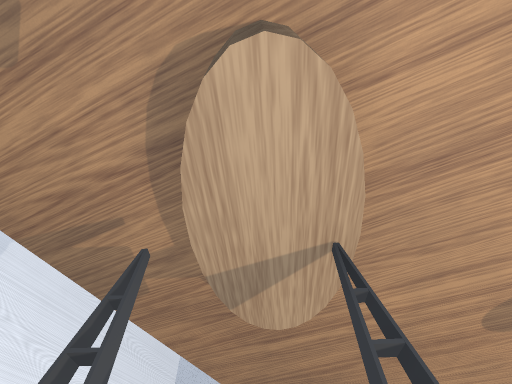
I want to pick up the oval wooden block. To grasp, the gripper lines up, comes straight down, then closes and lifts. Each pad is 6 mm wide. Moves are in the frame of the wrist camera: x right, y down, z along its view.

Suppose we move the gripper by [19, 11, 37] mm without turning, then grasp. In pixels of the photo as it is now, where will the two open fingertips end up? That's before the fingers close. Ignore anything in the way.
[200, 256] and [345, 251]

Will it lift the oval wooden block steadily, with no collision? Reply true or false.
true

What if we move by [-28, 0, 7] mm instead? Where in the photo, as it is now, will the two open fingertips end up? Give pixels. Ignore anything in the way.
[102, 249] and [277, 244]

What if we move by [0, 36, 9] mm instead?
[155, 312] and [327, 307]

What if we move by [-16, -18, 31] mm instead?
[142, 214] and [293, 209]

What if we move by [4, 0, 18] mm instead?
[167, 245] and [330, 240]

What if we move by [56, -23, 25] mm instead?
[255, 207] and [411, 202]

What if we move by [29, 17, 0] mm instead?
[203, 284] and [386, 278]

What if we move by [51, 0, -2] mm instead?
[244, 252] and [430, 247]
